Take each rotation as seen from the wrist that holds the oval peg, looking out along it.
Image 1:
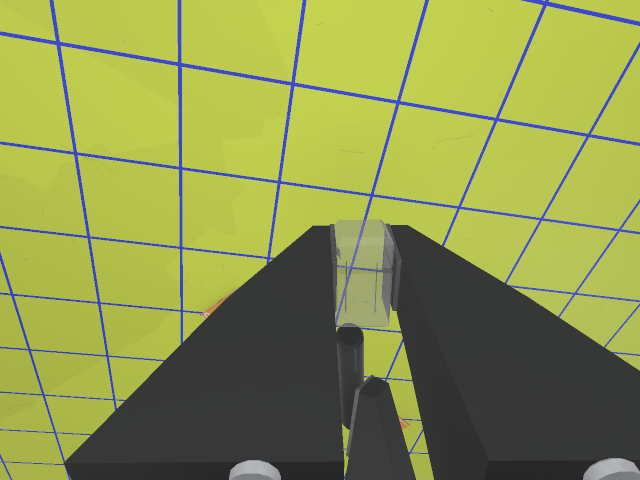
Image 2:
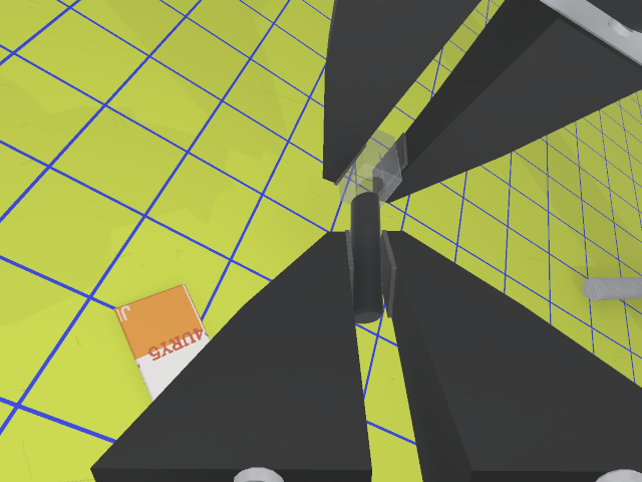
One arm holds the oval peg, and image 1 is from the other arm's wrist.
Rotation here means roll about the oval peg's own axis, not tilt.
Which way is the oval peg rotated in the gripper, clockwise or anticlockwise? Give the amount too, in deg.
Clockwise, 27.6 degrees
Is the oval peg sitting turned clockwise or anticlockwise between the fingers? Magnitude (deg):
Clockwise, 27.6 degrees
